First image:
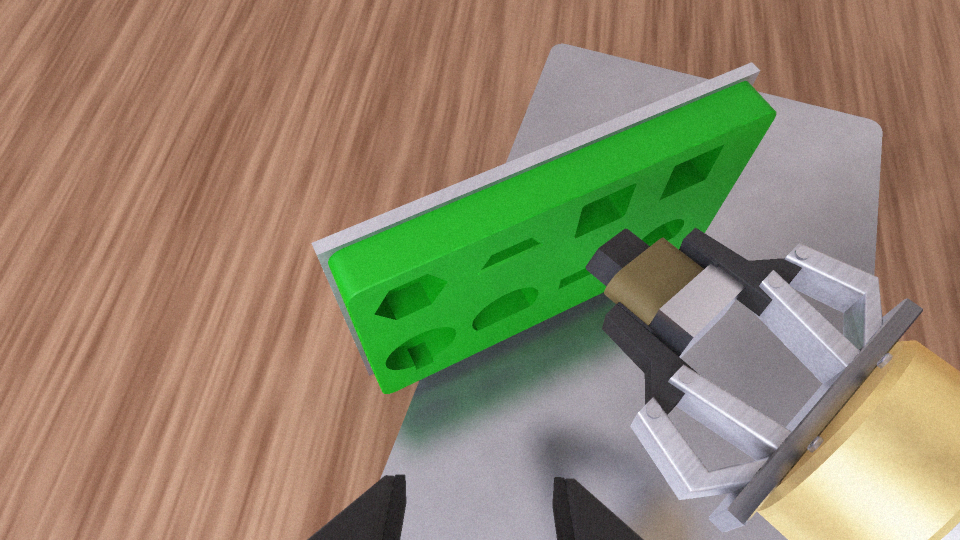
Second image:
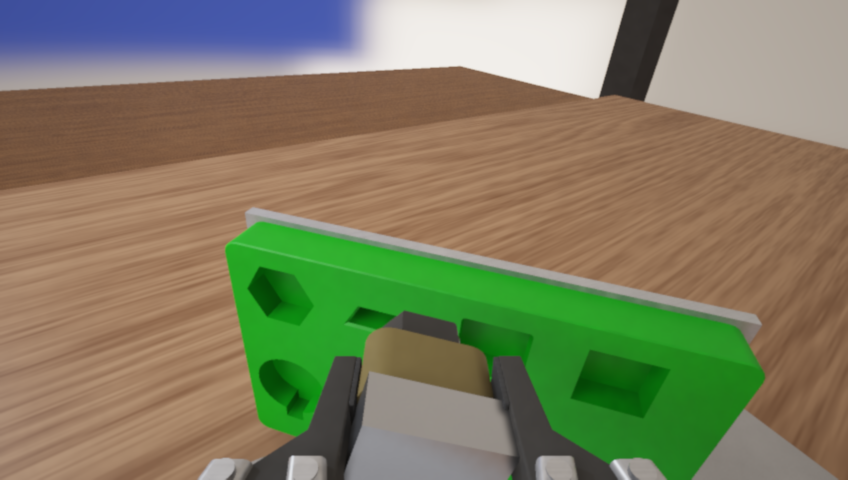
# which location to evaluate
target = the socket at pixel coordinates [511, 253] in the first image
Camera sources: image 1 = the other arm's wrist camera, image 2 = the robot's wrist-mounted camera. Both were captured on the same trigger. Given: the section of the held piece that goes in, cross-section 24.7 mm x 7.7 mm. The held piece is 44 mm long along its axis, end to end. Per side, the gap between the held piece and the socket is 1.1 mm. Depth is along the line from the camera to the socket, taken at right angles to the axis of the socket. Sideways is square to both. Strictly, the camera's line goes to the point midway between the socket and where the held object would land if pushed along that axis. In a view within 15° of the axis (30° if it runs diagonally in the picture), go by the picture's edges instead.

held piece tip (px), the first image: (608, 244)
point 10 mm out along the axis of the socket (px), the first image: (523, 272)
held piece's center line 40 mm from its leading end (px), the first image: (699, 318)
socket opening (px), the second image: (379, 323)
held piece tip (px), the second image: (425, 325)
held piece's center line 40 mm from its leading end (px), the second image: (429, 451)
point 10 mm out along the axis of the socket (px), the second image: (370, 340)
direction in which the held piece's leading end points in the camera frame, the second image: [0.00, -0.48, 0.88]
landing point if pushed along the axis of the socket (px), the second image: (445, 276)
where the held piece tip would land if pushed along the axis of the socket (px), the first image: (571, 190)

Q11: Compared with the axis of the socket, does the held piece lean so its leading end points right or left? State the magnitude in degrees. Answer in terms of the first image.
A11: left, 16°

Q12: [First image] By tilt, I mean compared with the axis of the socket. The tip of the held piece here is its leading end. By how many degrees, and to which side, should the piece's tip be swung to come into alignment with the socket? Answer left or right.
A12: 16 degrees, right

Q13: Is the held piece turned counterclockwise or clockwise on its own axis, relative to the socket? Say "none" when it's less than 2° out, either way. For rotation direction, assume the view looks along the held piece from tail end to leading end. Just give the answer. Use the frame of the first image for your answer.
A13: clockwise

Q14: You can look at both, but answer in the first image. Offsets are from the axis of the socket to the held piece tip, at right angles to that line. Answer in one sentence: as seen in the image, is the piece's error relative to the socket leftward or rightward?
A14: Its error is rightward.

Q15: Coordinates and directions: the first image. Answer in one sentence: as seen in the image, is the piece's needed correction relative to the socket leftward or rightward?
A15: Its needed correction is leftward.

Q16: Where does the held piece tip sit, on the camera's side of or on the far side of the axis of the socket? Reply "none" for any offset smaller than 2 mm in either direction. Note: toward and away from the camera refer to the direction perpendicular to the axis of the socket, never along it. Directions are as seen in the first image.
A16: camera's side

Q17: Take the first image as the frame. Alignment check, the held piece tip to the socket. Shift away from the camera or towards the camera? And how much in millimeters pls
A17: away, 19 mm

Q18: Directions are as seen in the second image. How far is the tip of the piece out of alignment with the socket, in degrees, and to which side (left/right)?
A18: 15 degrees, left

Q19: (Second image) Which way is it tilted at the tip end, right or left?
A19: left
